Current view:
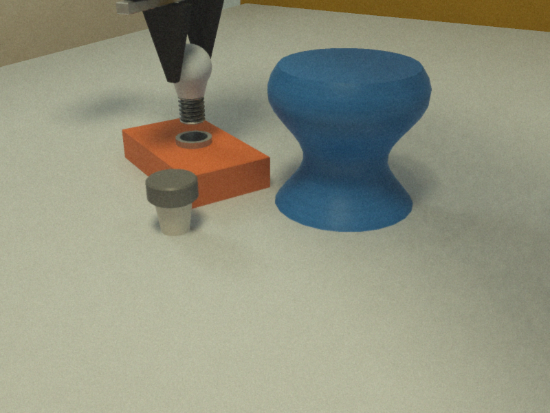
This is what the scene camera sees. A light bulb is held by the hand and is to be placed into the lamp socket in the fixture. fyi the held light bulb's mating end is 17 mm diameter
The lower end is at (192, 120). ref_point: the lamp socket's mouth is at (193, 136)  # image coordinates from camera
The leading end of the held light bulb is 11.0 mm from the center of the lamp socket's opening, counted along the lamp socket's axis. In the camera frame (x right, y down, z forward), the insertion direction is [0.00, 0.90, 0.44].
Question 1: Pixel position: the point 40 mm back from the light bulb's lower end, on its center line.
(188, 58)

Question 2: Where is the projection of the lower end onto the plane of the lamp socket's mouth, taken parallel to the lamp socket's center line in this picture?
(193, 136)

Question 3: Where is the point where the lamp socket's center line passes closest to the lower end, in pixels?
(192, 120)

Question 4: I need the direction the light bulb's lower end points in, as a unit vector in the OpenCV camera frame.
[0.00, 0.90, 0.45]

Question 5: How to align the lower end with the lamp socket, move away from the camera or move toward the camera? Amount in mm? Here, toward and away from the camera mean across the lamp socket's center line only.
Away, 0.3 mm

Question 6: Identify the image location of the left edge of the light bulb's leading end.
(180, 121)

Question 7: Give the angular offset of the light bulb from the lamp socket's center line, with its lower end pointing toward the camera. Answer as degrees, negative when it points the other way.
0

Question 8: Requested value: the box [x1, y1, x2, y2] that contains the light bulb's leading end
[180, 116, 204, 124]

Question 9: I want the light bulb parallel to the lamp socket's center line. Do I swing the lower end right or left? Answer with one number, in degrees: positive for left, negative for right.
0

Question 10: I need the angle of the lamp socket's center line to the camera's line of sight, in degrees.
70 deg
